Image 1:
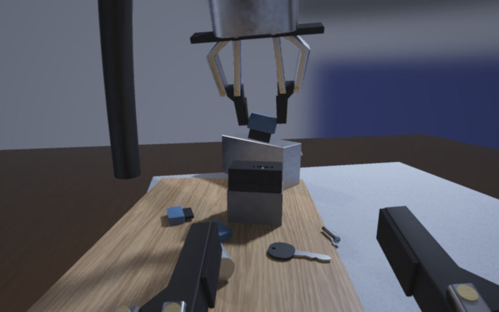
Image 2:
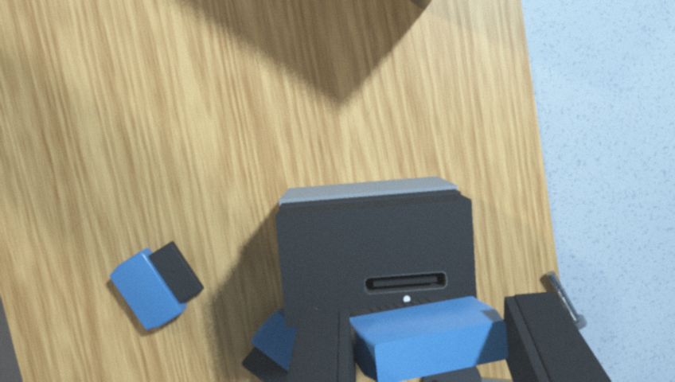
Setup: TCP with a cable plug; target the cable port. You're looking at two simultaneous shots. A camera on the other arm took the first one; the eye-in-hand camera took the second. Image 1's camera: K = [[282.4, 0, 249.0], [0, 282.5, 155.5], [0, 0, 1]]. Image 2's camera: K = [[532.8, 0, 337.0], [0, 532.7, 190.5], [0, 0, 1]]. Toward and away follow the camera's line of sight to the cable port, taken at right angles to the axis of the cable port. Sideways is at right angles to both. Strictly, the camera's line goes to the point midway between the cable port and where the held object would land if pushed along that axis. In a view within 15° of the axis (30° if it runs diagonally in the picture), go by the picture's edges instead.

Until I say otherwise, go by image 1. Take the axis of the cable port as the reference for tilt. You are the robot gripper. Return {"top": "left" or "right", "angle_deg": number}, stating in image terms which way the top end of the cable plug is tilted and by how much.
{"top": "right", "angle_deg": 12}
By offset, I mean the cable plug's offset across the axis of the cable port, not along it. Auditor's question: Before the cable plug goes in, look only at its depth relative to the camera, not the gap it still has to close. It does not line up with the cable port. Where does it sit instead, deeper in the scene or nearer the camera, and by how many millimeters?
Deeper in the scene, 2.3 mm
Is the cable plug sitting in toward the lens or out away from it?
out
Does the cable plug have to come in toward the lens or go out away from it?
in
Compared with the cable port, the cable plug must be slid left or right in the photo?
Right
